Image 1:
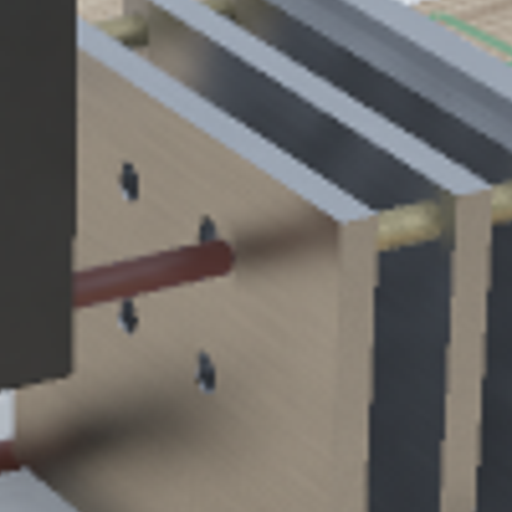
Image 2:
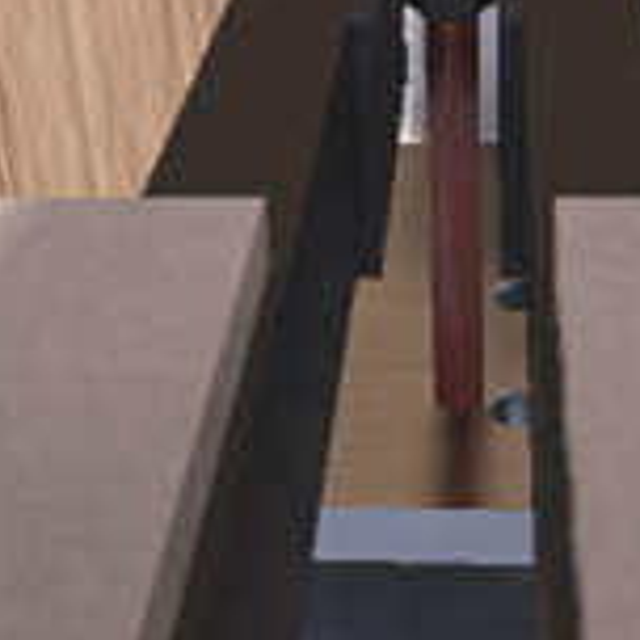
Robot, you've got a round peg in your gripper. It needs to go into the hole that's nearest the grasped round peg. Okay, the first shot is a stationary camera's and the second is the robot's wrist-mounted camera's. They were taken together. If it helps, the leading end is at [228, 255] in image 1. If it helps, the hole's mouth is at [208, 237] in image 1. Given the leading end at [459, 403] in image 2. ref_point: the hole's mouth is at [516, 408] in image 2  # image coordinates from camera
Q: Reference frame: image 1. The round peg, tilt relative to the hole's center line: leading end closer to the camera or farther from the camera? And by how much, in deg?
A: 0°
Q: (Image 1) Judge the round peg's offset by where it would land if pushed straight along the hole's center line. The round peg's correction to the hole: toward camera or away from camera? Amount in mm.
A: Away from camera, 4.7 mm.
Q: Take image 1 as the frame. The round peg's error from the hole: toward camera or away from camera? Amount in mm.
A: Toward camera, 4.7 mm.
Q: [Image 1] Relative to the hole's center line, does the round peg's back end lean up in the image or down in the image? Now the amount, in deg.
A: 0°
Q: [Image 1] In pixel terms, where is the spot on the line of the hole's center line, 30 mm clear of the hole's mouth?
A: [11, 282]
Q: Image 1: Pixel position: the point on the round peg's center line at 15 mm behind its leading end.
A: [130, 277]
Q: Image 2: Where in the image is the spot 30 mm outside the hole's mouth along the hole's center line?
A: [515, 121]
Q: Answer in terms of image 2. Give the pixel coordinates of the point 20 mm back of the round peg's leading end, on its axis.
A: [455, 217]
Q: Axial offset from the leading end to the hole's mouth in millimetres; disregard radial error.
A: 0.2 mm
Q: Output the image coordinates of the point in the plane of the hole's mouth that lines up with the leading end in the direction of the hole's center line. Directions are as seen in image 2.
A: [459, 404]
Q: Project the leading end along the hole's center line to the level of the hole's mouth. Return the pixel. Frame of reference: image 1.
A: [229, 255]
